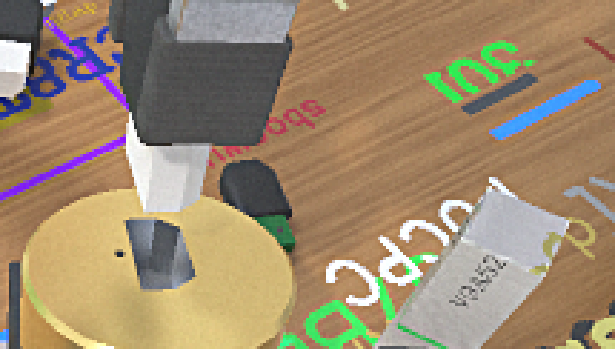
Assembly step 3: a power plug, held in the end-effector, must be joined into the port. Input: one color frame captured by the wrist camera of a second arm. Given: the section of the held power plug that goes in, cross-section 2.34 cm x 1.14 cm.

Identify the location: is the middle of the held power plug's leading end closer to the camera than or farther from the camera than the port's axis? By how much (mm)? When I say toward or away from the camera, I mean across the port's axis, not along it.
0.7 mm closer

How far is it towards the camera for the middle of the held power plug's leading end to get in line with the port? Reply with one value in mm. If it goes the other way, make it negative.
-0.7

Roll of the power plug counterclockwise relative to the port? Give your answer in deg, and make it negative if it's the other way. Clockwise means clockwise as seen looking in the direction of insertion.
0

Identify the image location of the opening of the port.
[160, 252]

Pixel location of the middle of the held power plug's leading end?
[162, 179]

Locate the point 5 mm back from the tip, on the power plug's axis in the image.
[166, 156]

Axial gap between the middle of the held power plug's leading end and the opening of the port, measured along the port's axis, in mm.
18.6 mm

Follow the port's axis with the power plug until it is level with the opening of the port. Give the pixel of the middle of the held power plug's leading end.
[149, 253]
